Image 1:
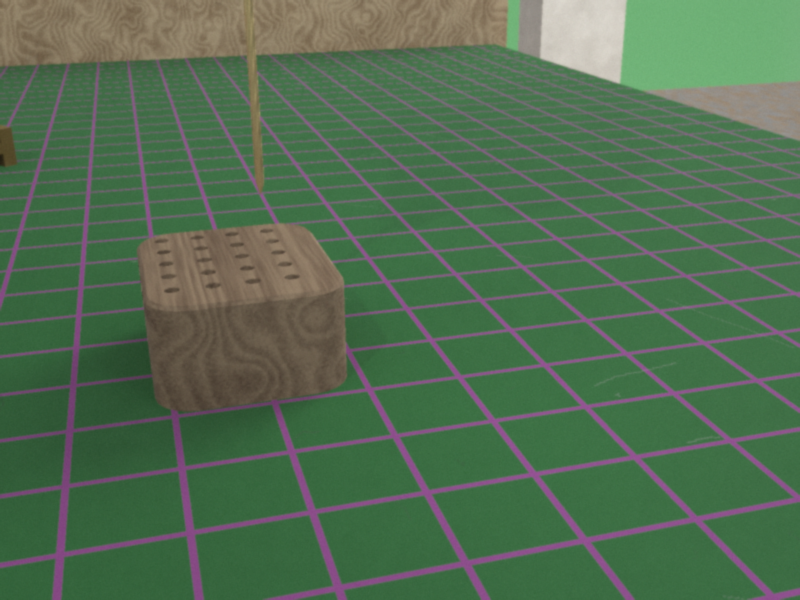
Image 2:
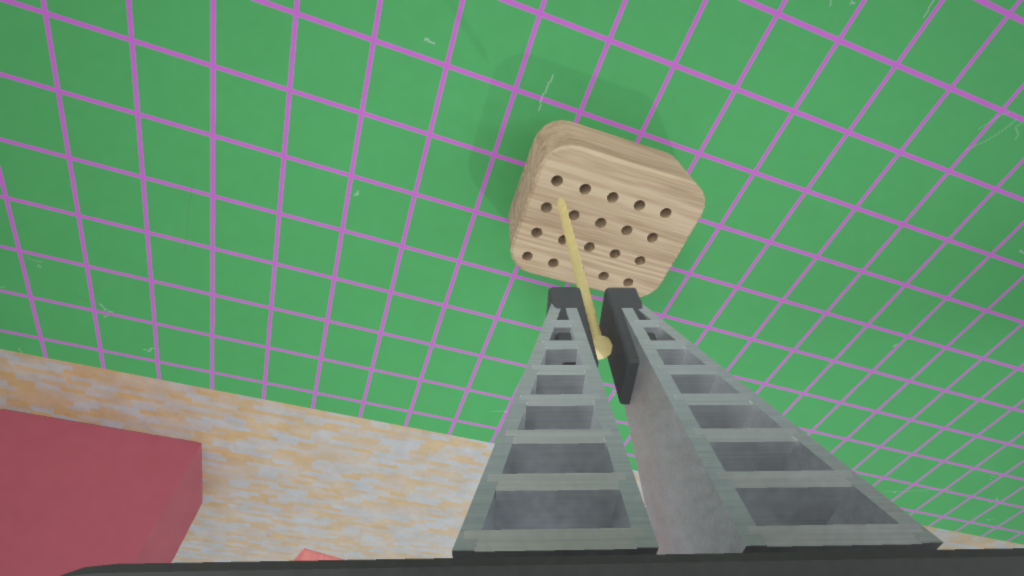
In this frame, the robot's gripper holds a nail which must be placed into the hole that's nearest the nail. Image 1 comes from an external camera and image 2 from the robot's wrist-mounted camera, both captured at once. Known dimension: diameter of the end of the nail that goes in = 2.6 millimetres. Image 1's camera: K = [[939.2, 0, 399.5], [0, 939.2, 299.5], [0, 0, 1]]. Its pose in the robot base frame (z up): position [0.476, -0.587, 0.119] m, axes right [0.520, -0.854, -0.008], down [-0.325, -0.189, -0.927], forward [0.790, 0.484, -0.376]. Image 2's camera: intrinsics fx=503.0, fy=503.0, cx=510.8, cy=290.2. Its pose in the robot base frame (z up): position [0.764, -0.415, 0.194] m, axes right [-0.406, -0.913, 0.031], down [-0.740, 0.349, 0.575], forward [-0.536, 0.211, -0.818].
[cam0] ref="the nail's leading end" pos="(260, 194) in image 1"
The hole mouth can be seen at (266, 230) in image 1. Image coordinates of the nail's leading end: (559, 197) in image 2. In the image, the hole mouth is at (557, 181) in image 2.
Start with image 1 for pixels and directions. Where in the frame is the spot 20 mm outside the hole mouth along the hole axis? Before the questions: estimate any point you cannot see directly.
(262, 167)
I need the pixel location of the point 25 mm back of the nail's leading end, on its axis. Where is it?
(255, 112)
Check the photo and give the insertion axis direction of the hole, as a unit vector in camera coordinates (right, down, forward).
[0.01, 0.93, 0.38]
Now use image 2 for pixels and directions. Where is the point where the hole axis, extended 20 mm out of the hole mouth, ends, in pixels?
(563, 206)
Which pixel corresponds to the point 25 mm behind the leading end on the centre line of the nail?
(569, 234)
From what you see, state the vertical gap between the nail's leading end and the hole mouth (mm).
11.7
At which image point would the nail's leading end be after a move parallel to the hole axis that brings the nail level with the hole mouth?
(556, 183)
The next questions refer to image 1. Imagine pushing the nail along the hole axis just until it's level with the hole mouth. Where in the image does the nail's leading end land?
(263, 230)
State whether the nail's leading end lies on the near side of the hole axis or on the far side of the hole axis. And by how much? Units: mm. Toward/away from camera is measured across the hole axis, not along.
0.1 mm to the near side
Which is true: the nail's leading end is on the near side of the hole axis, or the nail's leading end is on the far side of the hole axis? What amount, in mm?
0.1 mm to the near side
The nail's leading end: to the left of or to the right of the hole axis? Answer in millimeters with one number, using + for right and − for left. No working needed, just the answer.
-0.9
